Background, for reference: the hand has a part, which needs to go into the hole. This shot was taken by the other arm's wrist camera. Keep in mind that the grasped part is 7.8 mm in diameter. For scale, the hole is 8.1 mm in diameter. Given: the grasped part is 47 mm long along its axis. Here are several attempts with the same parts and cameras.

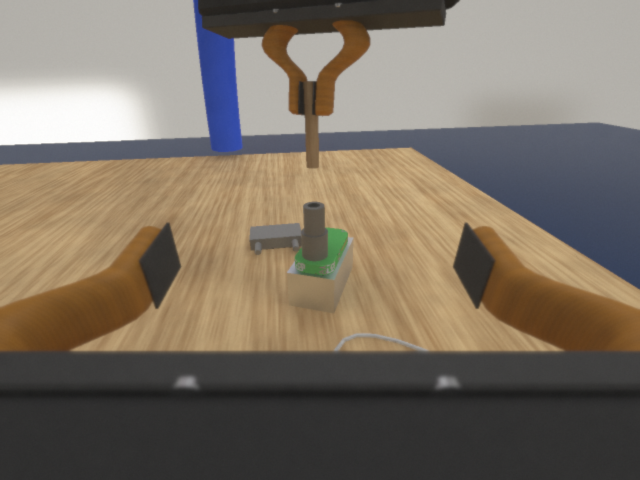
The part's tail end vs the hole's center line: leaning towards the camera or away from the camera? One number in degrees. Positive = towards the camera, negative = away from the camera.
0

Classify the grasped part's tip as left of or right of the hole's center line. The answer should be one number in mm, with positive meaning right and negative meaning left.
0.0

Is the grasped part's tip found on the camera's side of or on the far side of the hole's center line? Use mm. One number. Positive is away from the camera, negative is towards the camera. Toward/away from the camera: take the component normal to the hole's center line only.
0.0
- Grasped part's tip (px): (312, 166)
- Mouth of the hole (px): (313, 205)
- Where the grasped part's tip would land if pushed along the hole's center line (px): (313, 205)

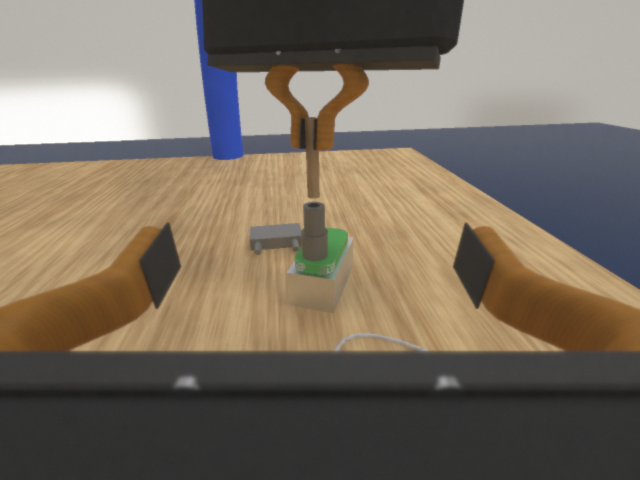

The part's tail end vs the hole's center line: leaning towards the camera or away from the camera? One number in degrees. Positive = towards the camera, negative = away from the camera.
0

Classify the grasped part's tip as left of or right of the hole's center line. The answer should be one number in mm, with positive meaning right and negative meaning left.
0.0

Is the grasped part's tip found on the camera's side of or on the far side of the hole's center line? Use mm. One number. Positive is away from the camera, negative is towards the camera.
0.0
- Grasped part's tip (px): (313, 196)
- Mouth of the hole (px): (313, 205)
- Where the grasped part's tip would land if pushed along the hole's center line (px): (313, 205)

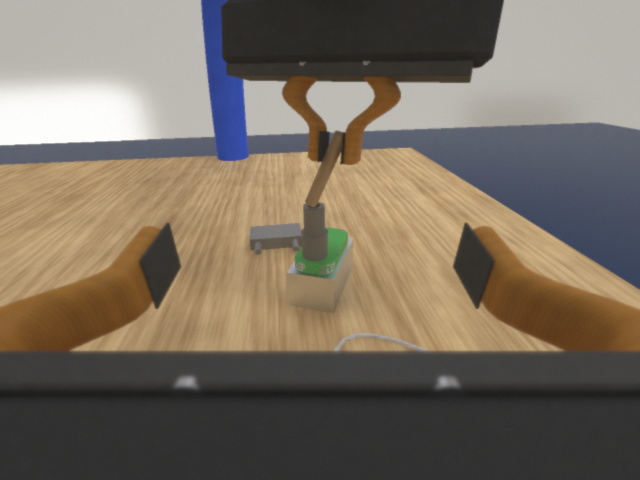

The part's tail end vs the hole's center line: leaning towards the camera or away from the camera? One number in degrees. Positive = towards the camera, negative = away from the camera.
11

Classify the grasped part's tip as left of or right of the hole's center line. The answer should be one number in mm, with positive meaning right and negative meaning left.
-1.8

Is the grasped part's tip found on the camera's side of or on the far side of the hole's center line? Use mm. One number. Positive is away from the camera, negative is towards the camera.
-3.9
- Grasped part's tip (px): (310, 203)
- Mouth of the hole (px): (313, 205)
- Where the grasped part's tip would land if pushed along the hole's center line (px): (311, 207)

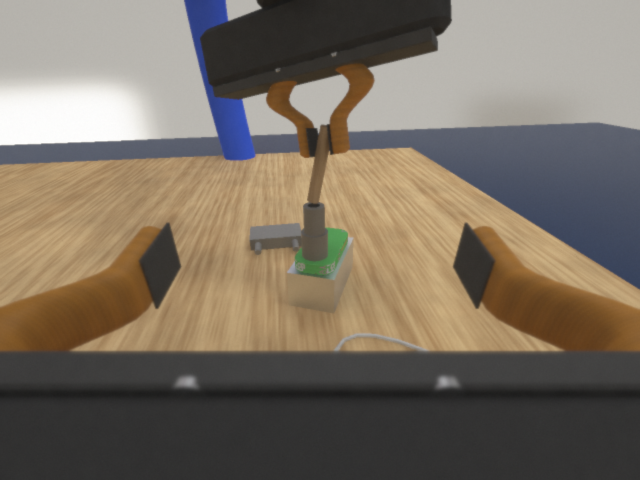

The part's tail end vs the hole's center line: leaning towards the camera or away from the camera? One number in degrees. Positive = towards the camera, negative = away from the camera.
4

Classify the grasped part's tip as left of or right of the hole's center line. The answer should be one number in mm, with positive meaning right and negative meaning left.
-0.5

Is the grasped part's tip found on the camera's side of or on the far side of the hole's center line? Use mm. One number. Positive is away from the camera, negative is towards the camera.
2.5
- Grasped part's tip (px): (313, 200)
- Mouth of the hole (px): (313, 205)
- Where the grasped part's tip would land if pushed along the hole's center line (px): (313, 203)

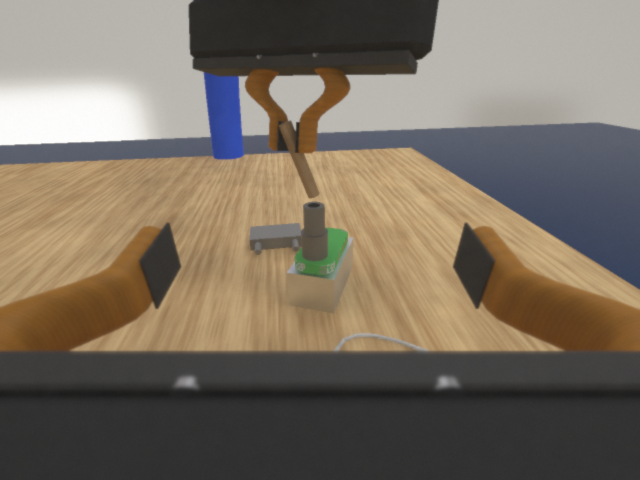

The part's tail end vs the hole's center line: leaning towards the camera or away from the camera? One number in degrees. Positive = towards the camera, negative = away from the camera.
2

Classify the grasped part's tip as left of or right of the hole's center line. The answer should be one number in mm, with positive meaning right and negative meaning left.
0.2

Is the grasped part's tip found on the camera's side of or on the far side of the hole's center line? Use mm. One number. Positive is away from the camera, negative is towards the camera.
1.3
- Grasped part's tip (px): (313, 195)
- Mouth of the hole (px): (313, 205)
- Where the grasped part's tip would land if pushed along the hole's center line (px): (314, 204)

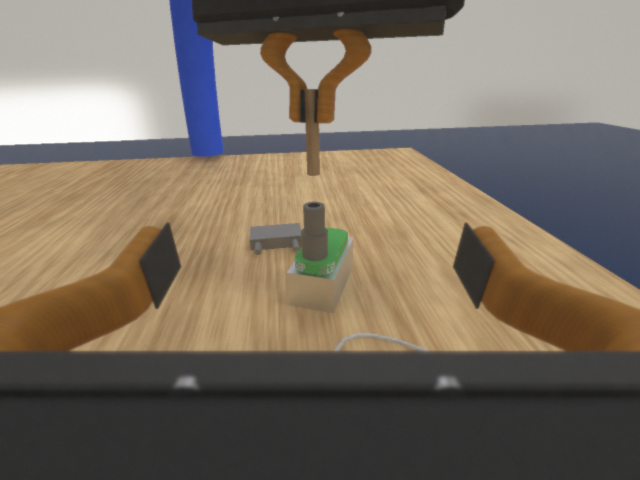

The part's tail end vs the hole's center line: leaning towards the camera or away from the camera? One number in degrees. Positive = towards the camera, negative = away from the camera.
0

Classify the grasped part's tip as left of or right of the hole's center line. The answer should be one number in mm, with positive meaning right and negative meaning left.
0.3

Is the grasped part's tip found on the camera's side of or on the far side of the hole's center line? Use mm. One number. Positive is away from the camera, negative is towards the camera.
-2.2
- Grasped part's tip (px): (313, 174)
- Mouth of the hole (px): (313, 205)
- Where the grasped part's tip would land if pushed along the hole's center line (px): (314, 206)

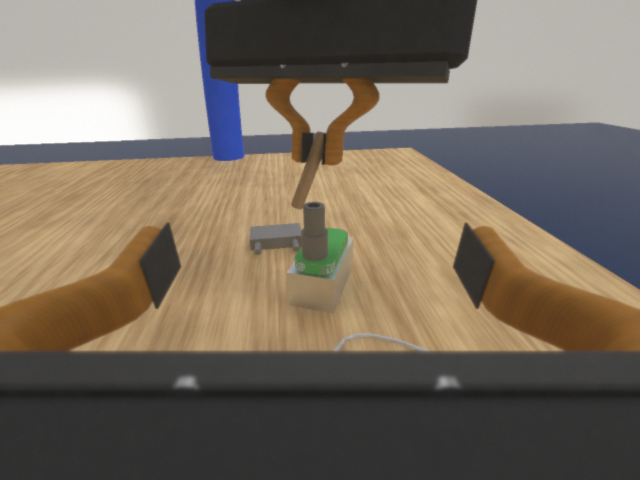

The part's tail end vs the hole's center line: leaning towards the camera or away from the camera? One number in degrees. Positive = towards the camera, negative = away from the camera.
5

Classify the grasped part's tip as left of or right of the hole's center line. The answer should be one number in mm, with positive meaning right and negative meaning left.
-10.7

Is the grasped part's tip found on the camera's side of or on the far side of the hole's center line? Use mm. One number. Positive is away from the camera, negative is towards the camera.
-4.4
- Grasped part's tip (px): (296, 206)
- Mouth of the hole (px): (313, 205)
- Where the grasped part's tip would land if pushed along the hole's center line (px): (297, 208)

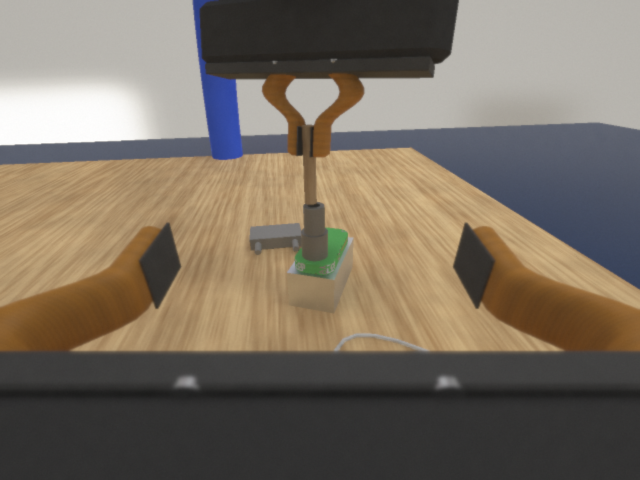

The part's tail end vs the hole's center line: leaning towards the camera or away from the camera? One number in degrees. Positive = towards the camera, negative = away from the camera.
0

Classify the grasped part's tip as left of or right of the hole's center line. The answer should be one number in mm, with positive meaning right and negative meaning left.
-1.9

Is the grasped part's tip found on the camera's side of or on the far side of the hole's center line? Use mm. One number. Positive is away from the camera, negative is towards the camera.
0.7
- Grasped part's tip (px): (310, 202)
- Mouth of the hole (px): (313, 205)
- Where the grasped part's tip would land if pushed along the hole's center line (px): (310, 204)
